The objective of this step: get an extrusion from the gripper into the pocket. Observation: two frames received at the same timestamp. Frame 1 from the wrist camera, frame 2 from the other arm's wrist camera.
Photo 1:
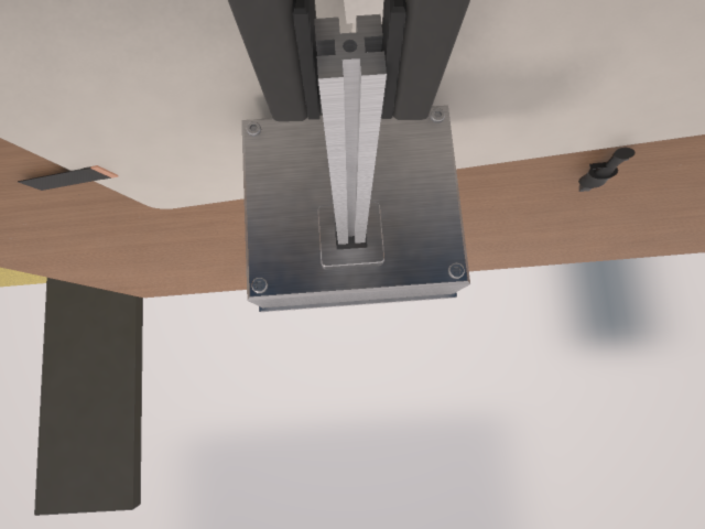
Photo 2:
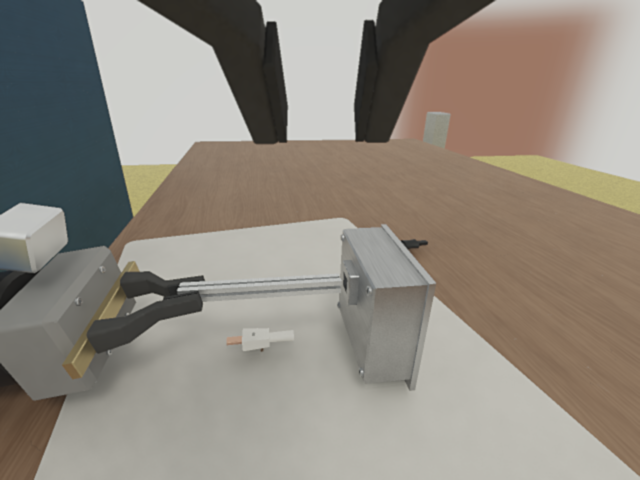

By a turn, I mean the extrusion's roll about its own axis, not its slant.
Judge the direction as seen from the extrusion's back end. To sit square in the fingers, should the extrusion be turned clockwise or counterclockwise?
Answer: clockwise
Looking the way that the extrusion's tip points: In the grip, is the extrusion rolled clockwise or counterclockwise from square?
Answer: counterclockwise
